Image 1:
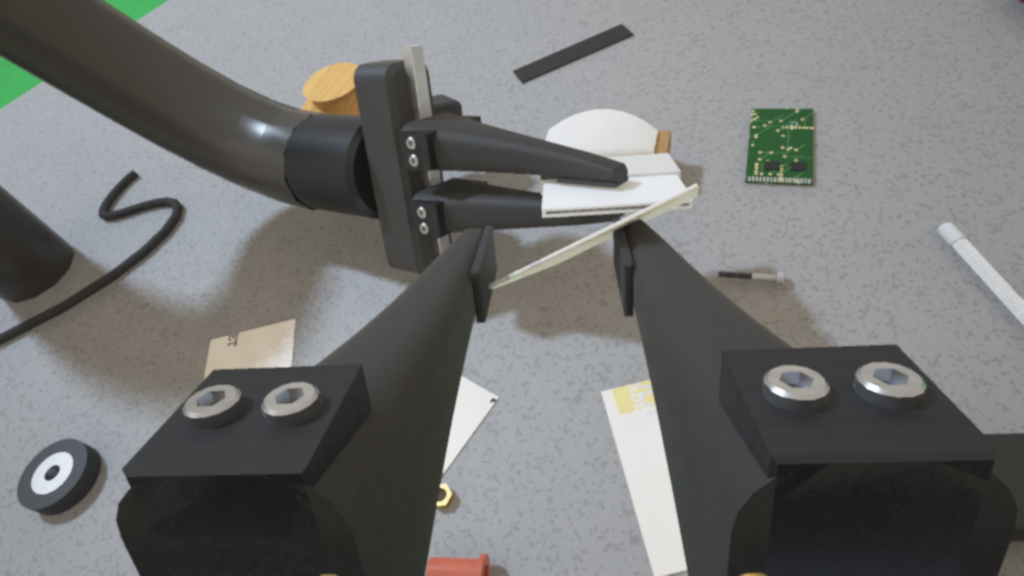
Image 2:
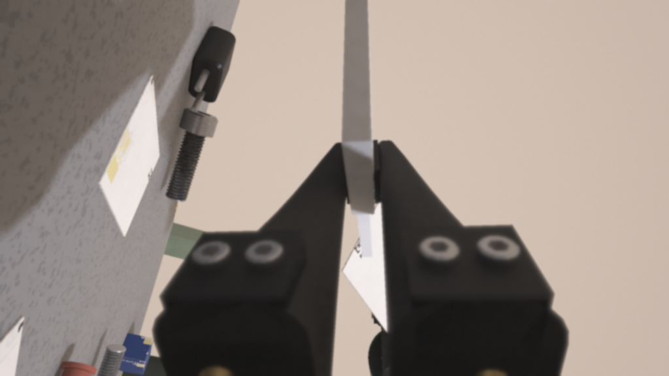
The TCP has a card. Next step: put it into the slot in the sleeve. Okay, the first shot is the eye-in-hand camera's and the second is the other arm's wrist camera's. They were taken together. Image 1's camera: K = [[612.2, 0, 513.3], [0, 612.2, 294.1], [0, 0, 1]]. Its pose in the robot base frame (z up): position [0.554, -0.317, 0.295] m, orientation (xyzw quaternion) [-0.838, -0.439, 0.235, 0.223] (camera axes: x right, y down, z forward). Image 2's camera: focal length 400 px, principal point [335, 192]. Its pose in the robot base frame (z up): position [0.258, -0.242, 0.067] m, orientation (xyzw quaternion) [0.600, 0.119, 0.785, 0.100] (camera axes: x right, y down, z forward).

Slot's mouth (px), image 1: [616, 208]
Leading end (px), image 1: [622, 231]
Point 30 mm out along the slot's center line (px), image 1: [624, 236]
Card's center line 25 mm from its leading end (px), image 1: [613, 233]
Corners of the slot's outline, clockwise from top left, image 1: [548, 211], [686, 202], [686, 206], [548, 214]
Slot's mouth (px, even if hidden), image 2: [366, 193]
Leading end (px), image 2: [367, 222]
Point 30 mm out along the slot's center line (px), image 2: [368, 227]
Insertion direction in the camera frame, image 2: [-0.10, -0.54, -0.83]
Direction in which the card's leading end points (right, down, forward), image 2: [-0.40, -0.66, -0.64]
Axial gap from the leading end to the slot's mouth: 24.4 mm
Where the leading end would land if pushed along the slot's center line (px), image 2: [365, 193]
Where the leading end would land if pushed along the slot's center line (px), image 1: [616, 209]

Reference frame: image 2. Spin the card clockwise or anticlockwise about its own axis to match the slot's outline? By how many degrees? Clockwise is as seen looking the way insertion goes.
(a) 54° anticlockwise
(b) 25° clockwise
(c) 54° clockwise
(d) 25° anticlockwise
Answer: b

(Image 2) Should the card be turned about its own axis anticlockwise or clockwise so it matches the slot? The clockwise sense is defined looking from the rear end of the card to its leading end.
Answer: Clockwise

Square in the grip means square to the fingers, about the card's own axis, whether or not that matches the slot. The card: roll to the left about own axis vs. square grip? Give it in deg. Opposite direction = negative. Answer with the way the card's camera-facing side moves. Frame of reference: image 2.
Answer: 23

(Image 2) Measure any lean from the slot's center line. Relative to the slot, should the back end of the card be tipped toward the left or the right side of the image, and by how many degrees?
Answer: Toward the left side, 18 degrees

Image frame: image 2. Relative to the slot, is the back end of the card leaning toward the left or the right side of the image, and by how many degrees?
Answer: Toward the right side, 18 degrees

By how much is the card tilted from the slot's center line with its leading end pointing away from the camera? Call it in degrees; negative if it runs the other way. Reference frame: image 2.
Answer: 13

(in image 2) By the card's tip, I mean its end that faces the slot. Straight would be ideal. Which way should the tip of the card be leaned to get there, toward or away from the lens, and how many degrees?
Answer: Toward the lens, 13°

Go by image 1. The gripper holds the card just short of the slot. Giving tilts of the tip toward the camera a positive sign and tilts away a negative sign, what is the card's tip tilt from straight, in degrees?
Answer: -21°

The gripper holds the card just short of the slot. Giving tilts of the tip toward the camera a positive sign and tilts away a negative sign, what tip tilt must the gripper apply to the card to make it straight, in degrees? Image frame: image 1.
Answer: +21°
